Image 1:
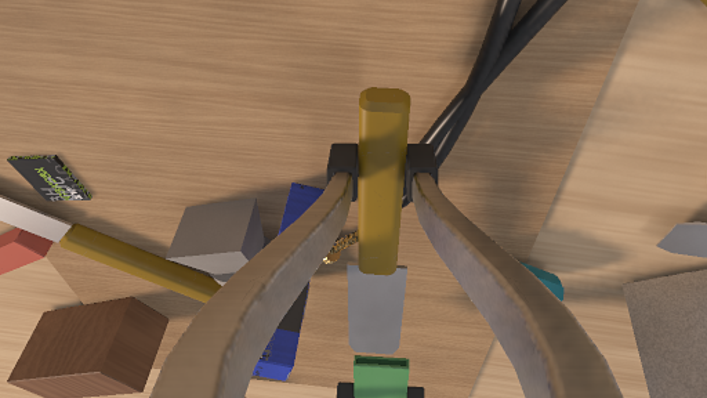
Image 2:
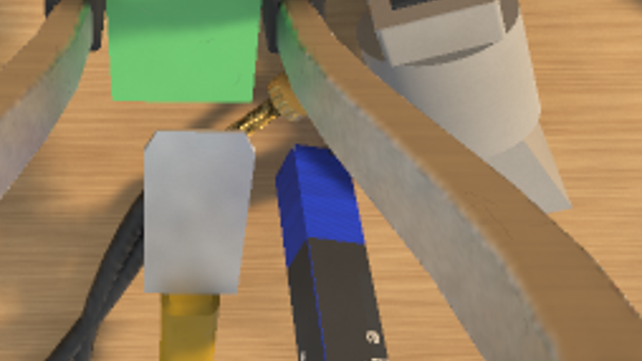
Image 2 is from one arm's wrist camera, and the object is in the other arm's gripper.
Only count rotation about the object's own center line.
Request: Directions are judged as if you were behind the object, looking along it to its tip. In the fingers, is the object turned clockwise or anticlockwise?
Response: clockwise
